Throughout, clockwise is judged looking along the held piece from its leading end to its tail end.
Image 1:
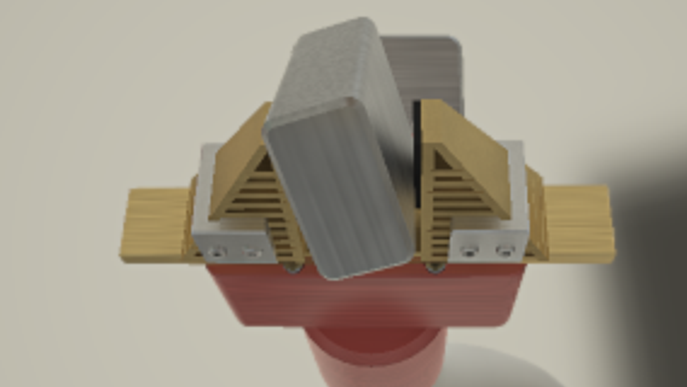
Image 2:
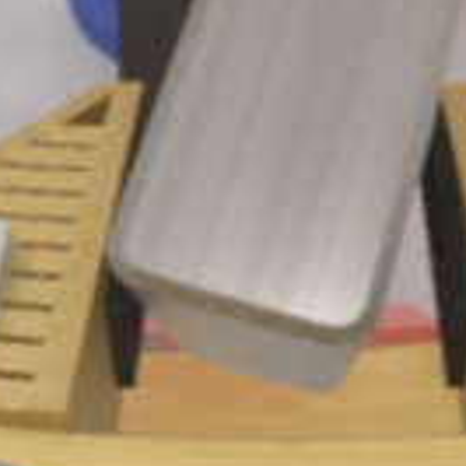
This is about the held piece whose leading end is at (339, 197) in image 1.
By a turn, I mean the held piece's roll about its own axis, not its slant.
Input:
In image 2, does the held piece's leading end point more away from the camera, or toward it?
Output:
Away
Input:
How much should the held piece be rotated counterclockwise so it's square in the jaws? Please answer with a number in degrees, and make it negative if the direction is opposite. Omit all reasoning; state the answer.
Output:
-16
